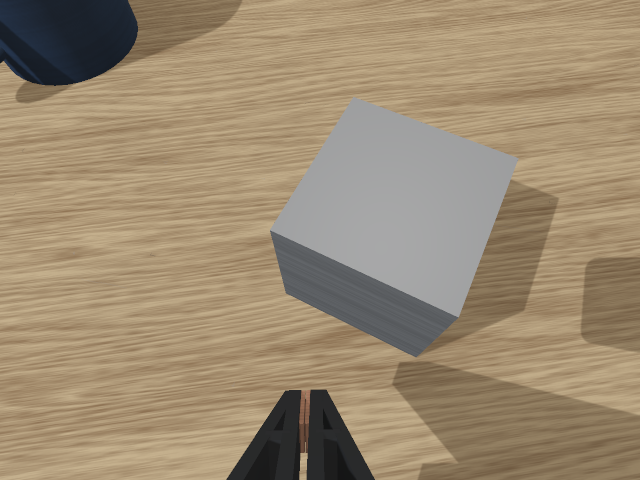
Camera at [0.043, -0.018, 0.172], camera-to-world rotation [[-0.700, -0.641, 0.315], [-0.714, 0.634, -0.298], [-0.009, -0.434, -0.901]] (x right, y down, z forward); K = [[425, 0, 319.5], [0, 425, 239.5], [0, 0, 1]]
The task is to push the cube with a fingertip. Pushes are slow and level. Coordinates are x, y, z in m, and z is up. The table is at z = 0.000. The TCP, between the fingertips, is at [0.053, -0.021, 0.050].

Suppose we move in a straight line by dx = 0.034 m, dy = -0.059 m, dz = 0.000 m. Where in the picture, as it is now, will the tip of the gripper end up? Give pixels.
[362, 194]

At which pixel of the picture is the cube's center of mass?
[386, 234]

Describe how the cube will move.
It slides, and turns clockwise by about 20° (seen from above).

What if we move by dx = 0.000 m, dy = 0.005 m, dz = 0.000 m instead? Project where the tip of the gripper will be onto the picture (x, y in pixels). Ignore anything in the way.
[293, 417]

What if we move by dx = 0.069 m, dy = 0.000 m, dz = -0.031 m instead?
[185, 273]

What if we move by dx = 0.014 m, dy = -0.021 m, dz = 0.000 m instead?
[324, 315]

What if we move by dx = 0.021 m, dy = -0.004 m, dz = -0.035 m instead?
[277, 359]

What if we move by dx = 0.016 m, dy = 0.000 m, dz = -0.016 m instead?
[273, 369]

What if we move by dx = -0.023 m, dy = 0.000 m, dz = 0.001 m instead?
[370, 474]
